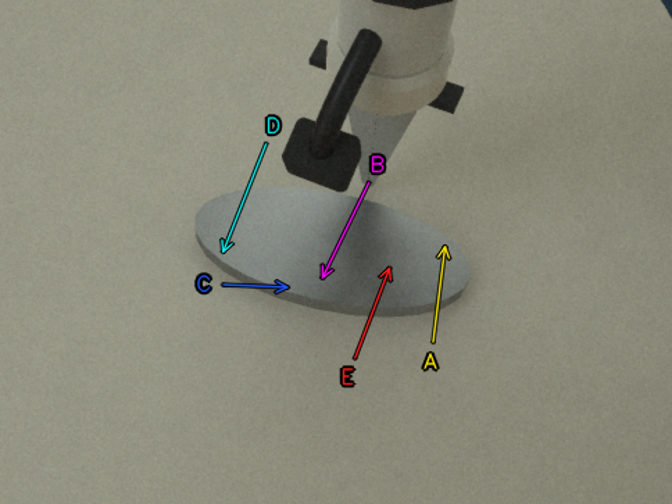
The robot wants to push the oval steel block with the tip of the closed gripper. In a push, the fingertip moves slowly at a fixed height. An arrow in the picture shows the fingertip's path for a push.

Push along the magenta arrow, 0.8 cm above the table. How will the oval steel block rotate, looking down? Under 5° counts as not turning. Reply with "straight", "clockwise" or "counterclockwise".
clockwise
